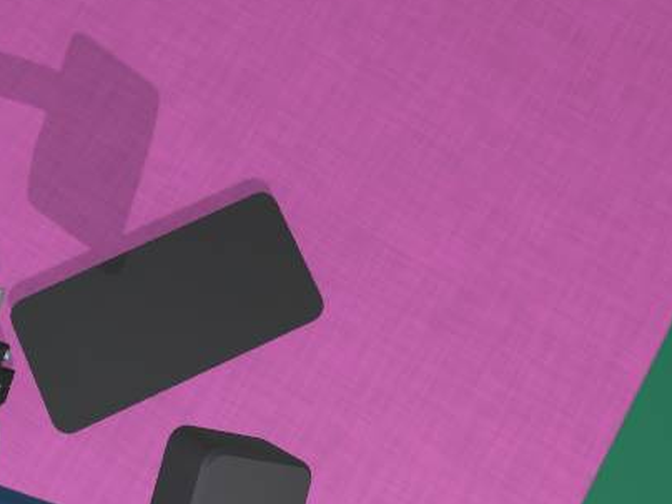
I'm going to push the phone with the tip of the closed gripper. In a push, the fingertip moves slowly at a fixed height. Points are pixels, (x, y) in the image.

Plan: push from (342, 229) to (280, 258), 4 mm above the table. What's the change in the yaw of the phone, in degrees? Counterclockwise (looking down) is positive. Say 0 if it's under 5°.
0
